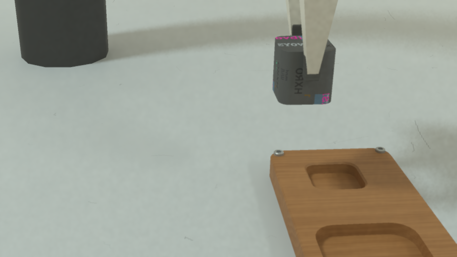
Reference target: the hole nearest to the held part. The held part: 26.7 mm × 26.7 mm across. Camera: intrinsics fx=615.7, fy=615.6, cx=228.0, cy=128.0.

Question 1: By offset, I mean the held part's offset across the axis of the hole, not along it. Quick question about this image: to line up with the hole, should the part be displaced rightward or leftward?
It should be displaced rightward.
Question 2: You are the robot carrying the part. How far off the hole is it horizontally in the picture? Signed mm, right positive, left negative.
-21.6 mm
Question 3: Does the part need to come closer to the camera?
No.
